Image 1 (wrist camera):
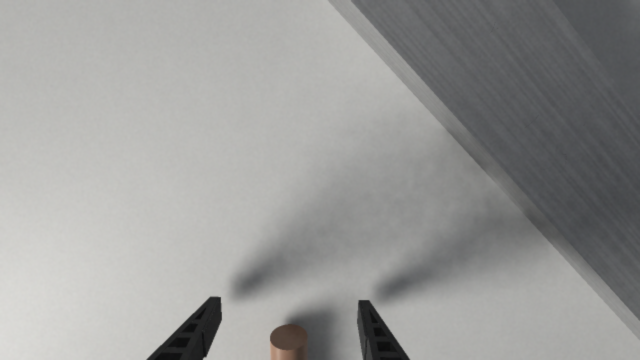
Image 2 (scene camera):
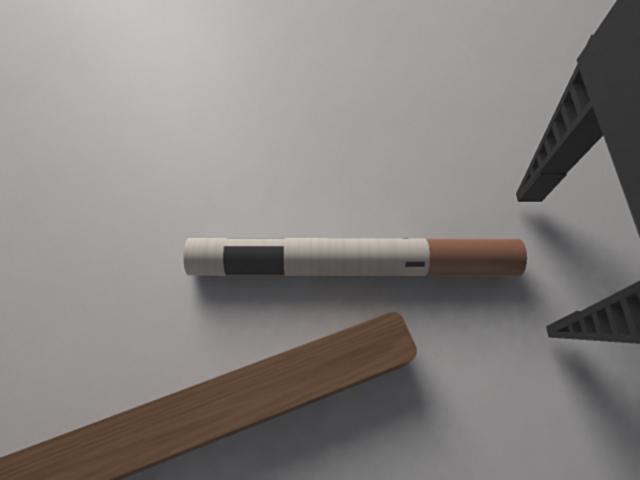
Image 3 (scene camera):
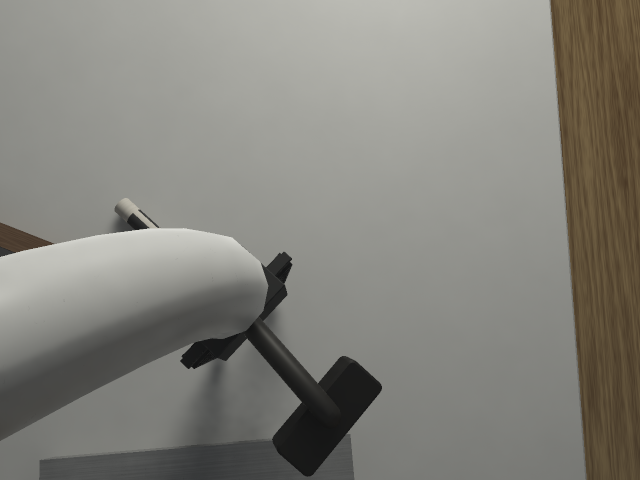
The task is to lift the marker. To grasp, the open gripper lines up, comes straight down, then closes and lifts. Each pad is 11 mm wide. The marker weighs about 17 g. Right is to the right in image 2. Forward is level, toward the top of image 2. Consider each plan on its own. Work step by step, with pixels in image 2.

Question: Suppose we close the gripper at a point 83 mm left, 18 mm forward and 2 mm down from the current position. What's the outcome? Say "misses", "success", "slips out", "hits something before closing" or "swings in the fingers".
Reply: Open fingertips: (352, 284) and (349, 170)
Their height above the table: 4 mm
Way in: clear.
The fingers overlap it by 12 mm from their tips.
Width at the pads: 15 mm
Once gripped, the pads press on it head-on.
Weight: about 17 g
Center of mass: (355, 257), 1 mm horizontally from the middle of where it's gripped
The pads can hold that.
Answer: success

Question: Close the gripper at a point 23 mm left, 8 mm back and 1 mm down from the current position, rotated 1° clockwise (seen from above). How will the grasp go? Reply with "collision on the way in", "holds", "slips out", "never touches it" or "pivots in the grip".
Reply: Open fingertips: (504, 345) and (482, 216)
Their height above the table: 6 mm
Way in: clear.
The fingers overlap it by 11 mm from their tips.
Width at the pads: 16 mm
Once gripped, the pads press on it head-on.
Weight: about 17 g
Center of mass: (355, 257), 59 mm horizontally from the middle of where it's gripped
The pads can hold that.
Answer: holds
